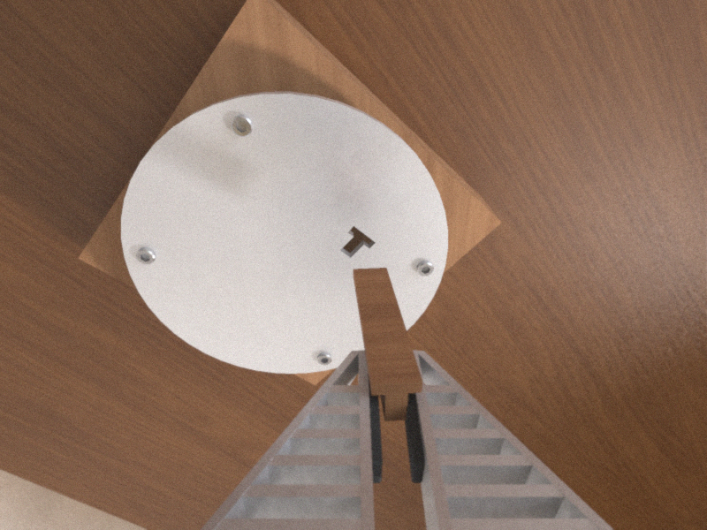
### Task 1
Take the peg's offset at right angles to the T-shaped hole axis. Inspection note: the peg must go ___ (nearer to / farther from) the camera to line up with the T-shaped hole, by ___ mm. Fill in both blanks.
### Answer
Farther from, 2 mm

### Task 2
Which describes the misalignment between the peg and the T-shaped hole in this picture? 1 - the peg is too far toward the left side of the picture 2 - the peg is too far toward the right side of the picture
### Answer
2

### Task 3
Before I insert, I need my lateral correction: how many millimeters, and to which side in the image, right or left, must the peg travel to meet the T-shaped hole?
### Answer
3 mm, left

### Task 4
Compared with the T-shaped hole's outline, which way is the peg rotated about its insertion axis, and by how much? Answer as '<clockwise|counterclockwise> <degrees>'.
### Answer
counterclockwise 42

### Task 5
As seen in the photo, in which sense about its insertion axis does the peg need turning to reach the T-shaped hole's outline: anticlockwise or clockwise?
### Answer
clockwise

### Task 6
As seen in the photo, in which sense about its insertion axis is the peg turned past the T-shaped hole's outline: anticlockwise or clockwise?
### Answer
anticlockwise

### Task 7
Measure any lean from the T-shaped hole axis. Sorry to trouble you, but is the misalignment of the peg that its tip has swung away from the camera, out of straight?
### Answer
Yes
